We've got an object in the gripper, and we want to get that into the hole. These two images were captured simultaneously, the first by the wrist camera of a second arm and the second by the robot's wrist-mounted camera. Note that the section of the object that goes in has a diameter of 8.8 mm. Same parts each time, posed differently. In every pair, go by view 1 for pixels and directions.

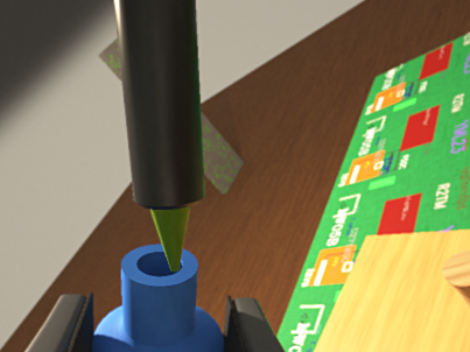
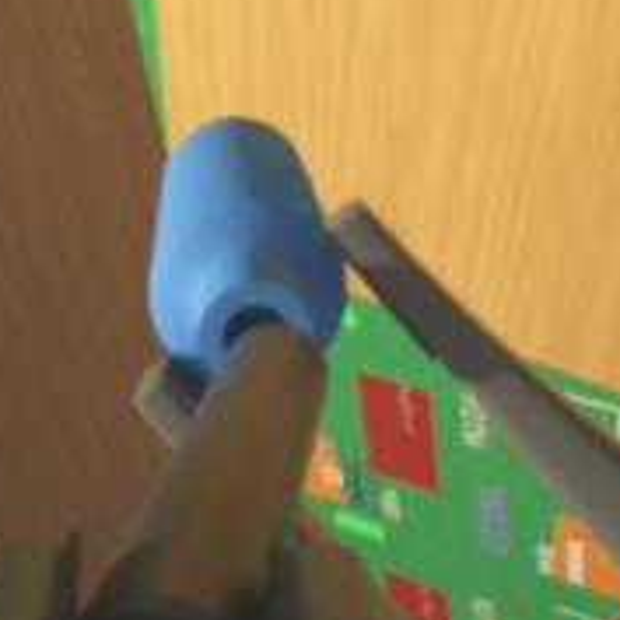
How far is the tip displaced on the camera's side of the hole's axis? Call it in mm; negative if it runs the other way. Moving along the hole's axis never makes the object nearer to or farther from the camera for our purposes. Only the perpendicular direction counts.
3.7

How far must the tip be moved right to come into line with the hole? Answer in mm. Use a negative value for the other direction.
-3.3

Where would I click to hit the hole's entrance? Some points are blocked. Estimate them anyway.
[159, 263]

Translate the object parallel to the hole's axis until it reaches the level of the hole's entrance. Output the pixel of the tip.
[174, 273]

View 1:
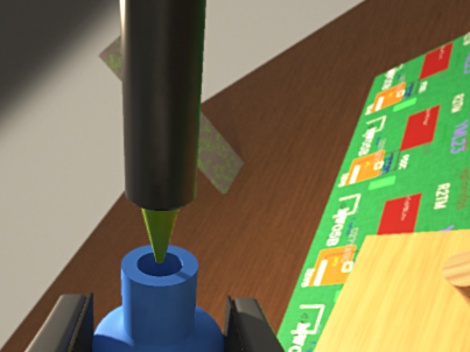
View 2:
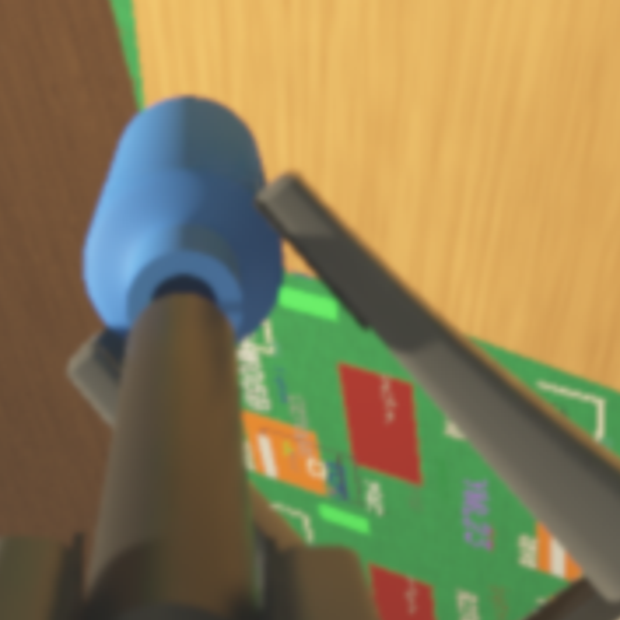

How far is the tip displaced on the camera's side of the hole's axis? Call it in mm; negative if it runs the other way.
0.0

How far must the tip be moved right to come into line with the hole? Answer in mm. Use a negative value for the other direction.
0.0

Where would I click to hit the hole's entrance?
[159, 263]

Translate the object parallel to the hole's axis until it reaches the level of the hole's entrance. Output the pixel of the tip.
[159, 263]

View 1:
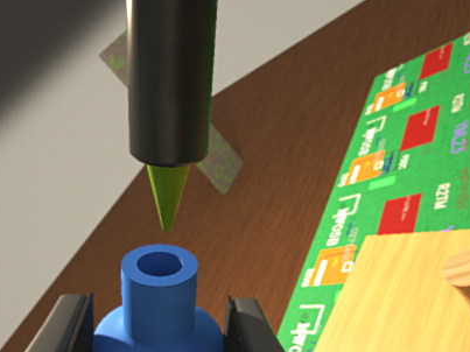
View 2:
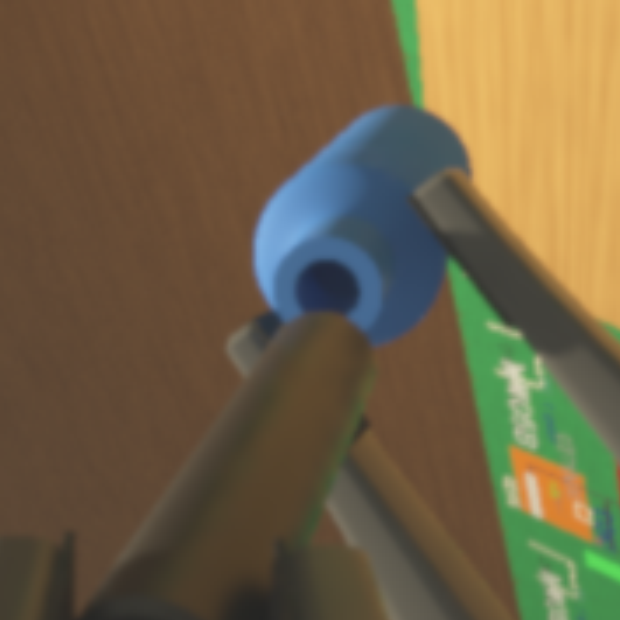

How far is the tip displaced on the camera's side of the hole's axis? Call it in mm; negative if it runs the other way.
4.4

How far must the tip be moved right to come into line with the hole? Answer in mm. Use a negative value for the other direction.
-1.4

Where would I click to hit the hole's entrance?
[159, 263]

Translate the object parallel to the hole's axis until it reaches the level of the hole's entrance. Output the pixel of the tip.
[166, 274]

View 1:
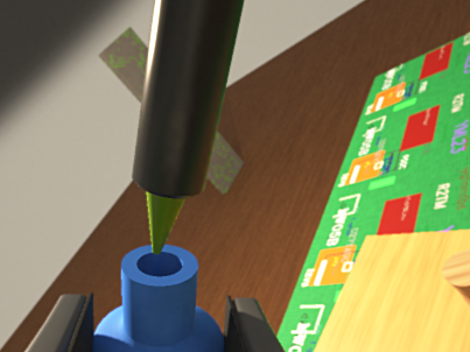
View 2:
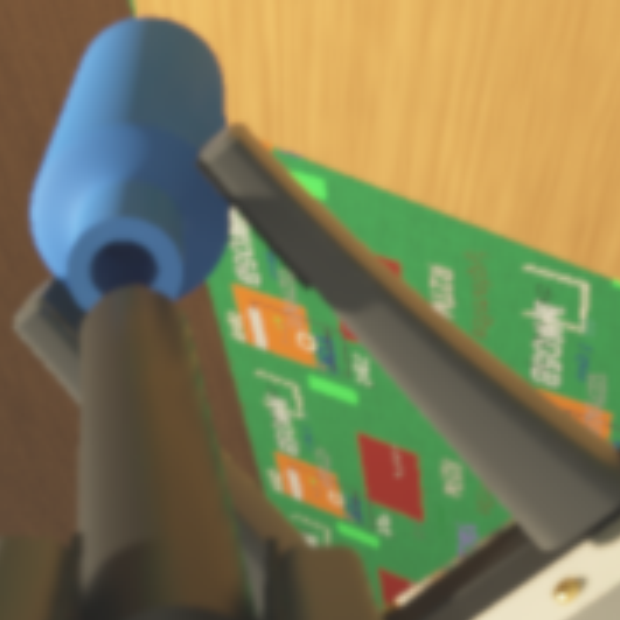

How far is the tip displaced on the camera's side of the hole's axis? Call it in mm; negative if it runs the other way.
2.6

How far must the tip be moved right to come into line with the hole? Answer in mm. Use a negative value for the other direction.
0.7

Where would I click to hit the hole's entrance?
[159, 263]

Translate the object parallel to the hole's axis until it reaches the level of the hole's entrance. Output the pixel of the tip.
[156, 270]
